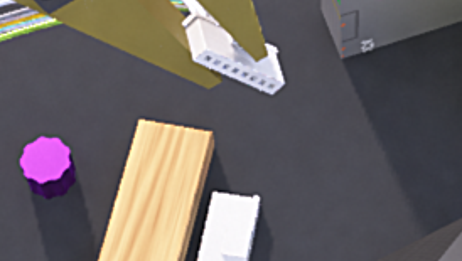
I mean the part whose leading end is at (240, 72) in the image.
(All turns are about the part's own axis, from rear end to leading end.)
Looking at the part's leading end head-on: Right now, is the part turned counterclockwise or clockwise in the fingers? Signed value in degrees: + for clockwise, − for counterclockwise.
-19
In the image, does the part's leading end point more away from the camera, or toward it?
toward
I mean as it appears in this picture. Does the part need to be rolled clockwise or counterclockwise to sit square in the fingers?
clockwise
